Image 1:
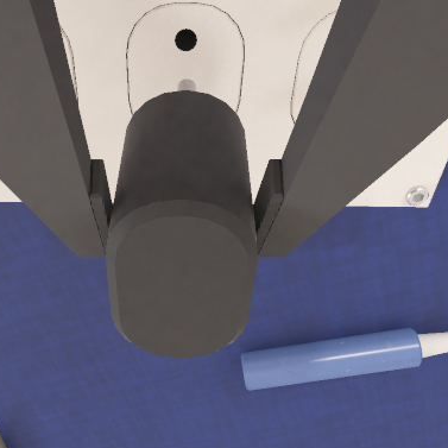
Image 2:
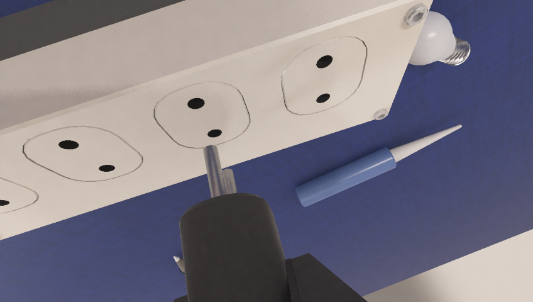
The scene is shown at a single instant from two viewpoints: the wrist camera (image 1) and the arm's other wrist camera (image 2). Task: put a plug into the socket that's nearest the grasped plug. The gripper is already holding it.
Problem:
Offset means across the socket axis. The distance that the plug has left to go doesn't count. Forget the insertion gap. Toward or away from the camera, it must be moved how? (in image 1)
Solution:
Toward the camera
